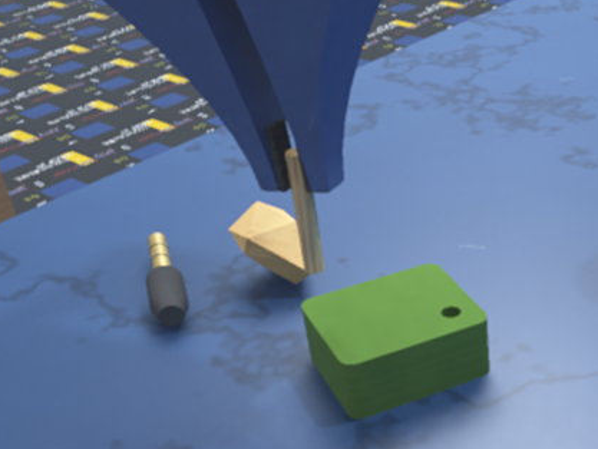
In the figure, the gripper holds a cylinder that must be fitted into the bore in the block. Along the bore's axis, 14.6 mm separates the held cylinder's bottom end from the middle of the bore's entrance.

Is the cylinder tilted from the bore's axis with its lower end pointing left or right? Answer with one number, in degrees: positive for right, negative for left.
-1
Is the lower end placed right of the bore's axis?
No
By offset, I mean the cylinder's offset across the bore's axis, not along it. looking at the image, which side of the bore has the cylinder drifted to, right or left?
left
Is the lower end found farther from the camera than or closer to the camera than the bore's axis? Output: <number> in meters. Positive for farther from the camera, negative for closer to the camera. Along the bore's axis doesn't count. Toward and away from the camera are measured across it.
0.0074
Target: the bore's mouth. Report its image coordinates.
(451, 312)
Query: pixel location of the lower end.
(314, 269)
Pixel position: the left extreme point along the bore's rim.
(440, 313)
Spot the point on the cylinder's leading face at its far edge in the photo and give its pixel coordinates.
(314, 264)
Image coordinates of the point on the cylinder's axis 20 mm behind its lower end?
(304, 202)
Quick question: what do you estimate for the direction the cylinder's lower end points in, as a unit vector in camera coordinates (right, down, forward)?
[0.02, 0.81, 0.58]
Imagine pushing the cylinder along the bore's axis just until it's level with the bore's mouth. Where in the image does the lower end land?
(322, 313)
